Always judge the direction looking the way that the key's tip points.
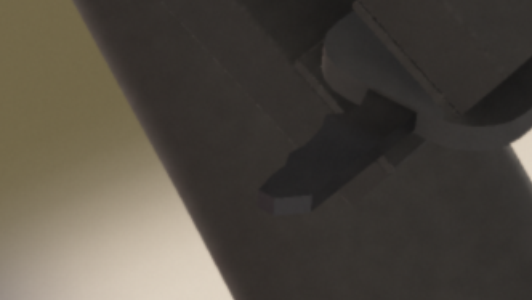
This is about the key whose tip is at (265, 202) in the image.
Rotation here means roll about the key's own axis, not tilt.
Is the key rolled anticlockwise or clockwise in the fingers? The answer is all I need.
Clockwise
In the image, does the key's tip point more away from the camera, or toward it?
Toward
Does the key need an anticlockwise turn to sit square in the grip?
Yes
